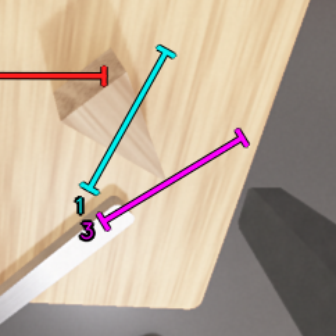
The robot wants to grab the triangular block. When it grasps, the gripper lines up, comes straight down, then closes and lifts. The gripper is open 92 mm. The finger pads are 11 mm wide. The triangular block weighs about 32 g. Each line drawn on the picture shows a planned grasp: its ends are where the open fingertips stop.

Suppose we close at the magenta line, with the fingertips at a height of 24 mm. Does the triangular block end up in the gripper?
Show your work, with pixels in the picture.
Open fingertips: [103, 221] and [242, 137]
Way in: clear.
Between the pads: nothing. They close 5 mm to the side of it.
Answer: No.
